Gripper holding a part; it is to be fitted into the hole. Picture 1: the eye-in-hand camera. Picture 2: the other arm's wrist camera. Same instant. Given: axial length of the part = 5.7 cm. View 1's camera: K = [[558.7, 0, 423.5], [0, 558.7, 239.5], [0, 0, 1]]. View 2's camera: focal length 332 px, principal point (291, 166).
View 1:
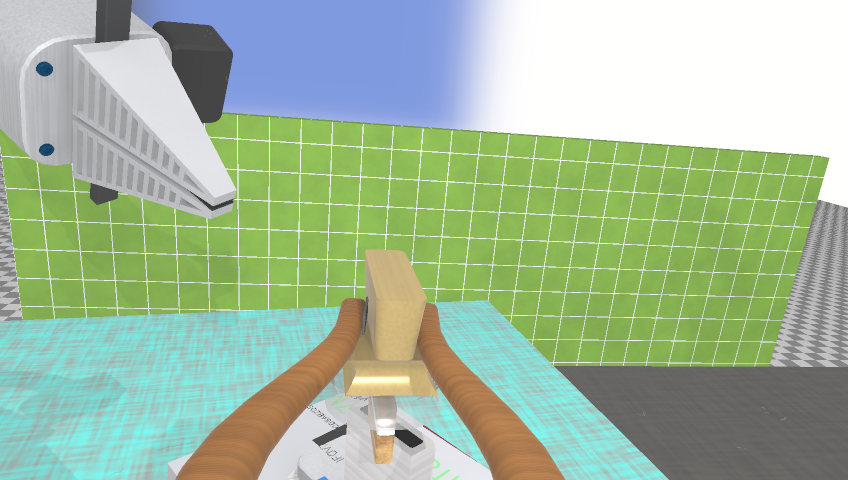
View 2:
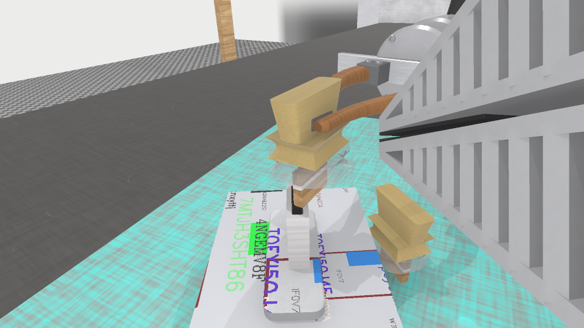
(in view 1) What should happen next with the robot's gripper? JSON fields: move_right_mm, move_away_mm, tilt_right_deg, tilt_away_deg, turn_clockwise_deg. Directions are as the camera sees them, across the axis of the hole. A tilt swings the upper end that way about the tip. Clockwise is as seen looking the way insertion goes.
{"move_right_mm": 3.4, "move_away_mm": 7.8, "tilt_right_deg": -1, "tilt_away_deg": -1, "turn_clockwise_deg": -34}
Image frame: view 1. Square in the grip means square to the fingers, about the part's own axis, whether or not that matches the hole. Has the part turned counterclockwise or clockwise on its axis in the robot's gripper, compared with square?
counterclockwise
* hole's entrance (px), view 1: (390, 424)
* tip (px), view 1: (378, 437)
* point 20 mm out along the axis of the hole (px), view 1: (394, 372)
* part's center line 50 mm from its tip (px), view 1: (390, 294)
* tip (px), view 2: (311, 194)
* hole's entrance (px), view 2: (296, 198)
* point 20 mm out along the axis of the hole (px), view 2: (295, 165)
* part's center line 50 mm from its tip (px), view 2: (309, 103)
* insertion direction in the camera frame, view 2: [0.04, 0.88, 0.47]
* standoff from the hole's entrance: 0.3 mm
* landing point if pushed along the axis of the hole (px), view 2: (311, 194)
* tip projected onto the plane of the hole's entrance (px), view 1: (378, 438)
